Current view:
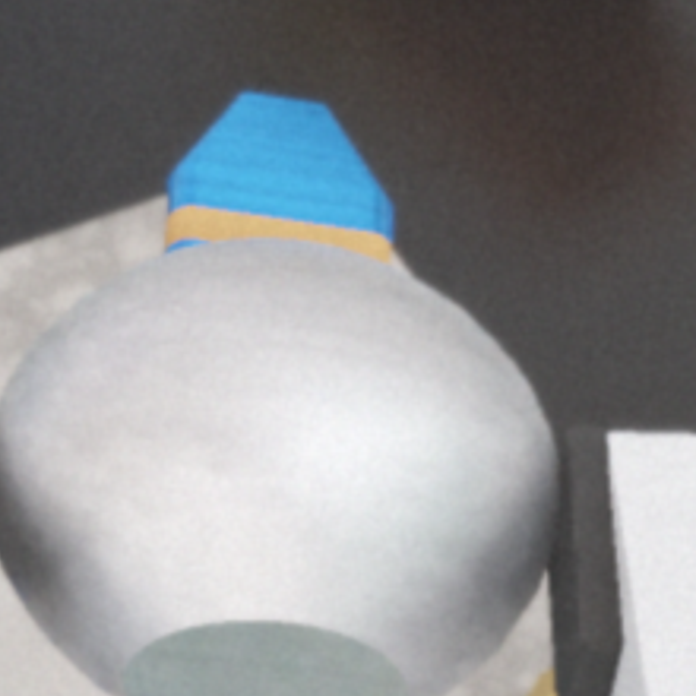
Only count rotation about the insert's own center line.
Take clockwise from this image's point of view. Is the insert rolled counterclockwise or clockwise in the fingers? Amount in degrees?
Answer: Clockwise, 10 deg
